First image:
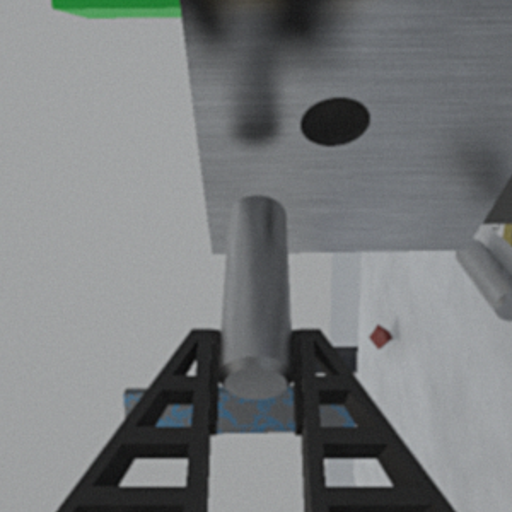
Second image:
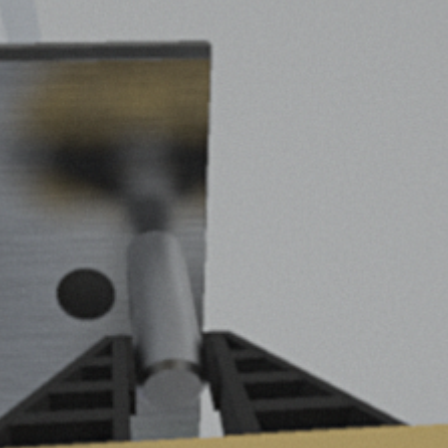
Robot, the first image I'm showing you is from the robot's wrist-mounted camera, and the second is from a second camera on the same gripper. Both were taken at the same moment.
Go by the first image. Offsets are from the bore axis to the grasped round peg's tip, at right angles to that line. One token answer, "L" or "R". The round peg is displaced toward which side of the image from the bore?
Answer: L

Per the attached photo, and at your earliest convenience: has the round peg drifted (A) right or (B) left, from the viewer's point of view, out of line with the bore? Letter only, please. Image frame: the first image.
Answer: B

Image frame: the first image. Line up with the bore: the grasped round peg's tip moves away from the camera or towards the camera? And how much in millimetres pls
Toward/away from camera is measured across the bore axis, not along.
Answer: 13.8 mm towards

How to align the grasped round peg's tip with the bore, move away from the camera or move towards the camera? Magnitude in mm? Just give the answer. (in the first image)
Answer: 13.8 mm towards

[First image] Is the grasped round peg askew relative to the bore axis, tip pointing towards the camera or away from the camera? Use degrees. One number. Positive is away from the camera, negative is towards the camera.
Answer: 12

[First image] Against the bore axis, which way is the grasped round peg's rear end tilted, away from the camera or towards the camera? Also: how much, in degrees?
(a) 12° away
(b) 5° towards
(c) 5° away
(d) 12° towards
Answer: d

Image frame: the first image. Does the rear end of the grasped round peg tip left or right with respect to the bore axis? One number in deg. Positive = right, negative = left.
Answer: 0
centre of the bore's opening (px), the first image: (335, 123)
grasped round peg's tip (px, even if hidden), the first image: (257, 212)
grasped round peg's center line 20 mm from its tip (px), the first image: (256, 287)
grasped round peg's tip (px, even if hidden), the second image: (153, 252)
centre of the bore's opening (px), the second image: (86, 295)
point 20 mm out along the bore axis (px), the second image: (82, 338)
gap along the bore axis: 11.2 mm
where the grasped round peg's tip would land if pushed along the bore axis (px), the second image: (151, 232)
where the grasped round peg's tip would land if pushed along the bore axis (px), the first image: (256, 172)

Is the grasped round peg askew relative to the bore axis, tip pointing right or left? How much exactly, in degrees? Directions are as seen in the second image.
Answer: 2° left

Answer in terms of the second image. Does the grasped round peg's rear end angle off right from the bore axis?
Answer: yes
